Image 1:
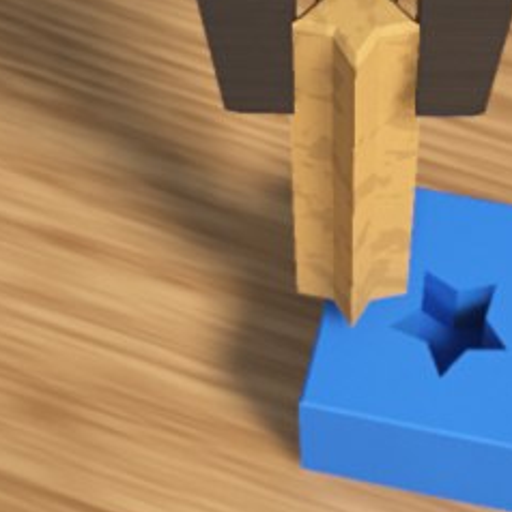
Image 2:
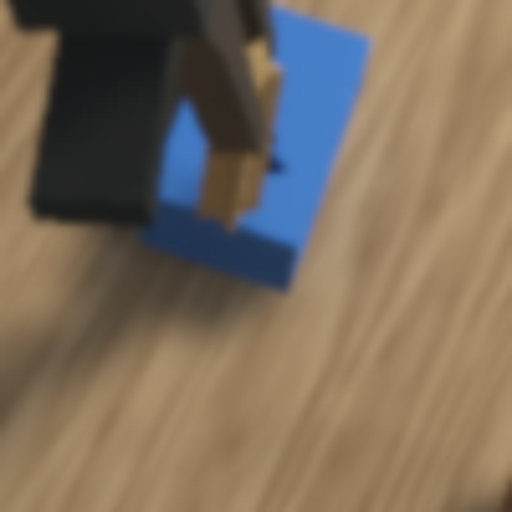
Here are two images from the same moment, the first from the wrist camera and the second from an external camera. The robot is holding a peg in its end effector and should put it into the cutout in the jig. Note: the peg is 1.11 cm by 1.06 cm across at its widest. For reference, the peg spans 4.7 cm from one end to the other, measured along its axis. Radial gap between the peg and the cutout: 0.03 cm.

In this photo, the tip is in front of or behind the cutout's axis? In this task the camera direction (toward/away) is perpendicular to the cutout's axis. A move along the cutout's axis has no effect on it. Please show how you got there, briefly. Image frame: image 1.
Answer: Image 1: tip at [352, 279], cutout at [451, 321]
Image 2: tip at [225, 204], cutout at [254, 159]
Let g be the gap along the axis, d the offset away from image 1's camera, and s the offset to the right in image 1
s ≈ -10.5 mm
In image 1 it looks 2.8 mm out along the axis: 0.44 g + 0.89 d + 0.06 s = 2.8
In image 2 it looks -3.5 mm across the axis (right is positive): -1.0 d + 0.03 s = -3.5
Solving: g = 1.4 mm, d = 3.2 mm
=> Behind
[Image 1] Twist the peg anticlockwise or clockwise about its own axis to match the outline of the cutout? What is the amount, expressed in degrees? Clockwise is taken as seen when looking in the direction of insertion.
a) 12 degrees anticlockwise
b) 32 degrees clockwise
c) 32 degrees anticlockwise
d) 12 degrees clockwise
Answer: d
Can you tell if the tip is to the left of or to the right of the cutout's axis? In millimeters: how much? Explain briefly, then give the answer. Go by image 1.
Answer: Tip at [352, 279], cutout at [451, 321]
Gap along the axis ≈ 1.5 mm
Pushed straight in, it lands at [352, 286]
Its miss has a component of 101.7 px to the left
Scale that way ≈ 9.68 px/mm
Offset = 101.7 / 9.68 = 10.5 mm
=> Left, 10.5 mm
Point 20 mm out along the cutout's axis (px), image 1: [464, 225]
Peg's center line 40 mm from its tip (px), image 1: [355, 55]
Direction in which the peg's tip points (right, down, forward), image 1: [-0.03, 0.56, 0.83]
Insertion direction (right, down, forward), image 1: [-0.03, 0.56, 0.83]
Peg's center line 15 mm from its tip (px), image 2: [232, 162]
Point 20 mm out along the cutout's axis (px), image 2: [264, 100]
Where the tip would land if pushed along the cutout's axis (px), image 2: [225, 208]
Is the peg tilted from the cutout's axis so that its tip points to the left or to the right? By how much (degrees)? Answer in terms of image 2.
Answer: 0 degrees
